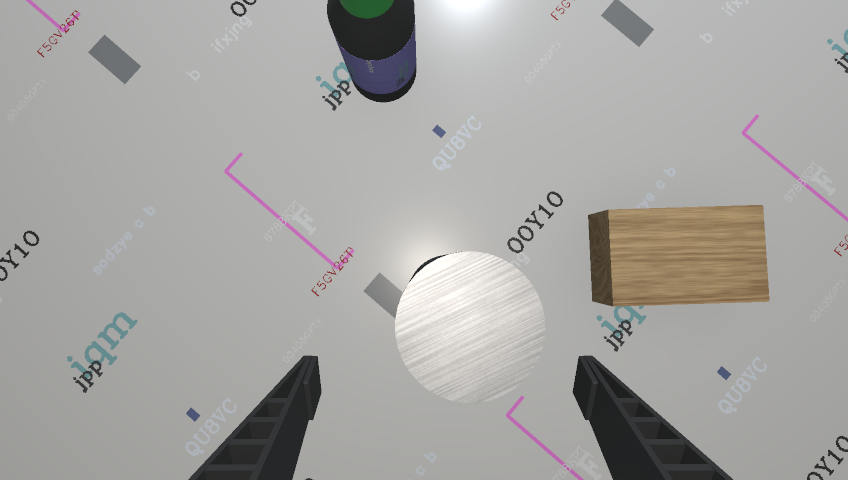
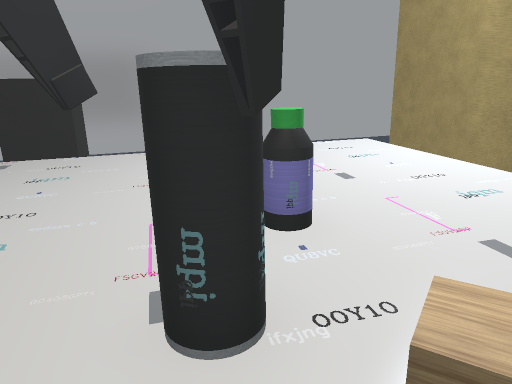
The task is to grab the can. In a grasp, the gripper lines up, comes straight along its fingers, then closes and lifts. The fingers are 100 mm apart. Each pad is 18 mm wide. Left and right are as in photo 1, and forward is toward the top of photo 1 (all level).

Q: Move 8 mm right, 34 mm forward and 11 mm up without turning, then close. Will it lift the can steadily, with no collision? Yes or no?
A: Yes

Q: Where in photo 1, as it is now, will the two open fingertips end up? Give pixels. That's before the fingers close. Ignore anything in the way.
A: (335, 289) and (606, 289)

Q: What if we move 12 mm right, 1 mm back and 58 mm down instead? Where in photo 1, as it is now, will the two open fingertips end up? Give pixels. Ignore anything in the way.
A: (368, 345) and (558, 345)
